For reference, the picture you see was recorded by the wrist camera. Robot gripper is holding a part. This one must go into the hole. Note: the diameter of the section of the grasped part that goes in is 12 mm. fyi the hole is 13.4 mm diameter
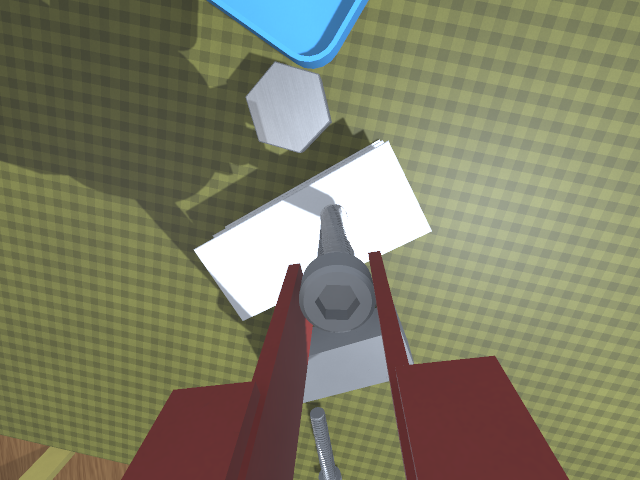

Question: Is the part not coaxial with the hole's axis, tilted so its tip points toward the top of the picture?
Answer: Yes
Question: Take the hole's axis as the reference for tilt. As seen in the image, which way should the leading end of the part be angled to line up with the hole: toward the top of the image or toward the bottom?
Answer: bottom
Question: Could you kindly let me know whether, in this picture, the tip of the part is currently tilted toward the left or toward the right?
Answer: The tip is tilted toward the left.
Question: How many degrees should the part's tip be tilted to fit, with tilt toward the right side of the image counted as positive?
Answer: 3°
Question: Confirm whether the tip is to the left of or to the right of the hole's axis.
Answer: Right
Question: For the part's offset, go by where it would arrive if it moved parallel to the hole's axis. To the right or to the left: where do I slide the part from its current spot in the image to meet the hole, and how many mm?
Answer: To the left, 0.9 mm
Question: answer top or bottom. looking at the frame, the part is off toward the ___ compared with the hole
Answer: top
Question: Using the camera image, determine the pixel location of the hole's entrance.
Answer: (333, 217)
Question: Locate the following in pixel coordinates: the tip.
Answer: (334, 217)
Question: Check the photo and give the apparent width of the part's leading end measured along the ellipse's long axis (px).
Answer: 25 px
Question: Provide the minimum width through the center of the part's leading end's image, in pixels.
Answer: 24 px
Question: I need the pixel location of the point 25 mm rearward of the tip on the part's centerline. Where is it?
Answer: (335, 234)
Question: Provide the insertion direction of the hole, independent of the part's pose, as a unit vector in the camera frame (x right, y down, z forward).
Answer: [0.09, -0.31, 0.95]
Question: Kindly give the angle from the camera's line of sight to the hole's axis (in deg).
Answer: 14°
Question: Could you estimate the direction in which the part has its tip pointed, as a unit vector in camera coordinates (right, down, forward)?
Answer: [0.03, -0.34, 0.94]
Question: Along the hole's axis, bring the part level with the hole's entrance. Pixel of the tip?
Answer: (335, 211)
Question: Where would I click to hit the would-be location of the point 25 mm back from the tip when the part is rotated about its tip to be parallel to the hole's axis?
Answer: (331, 232)
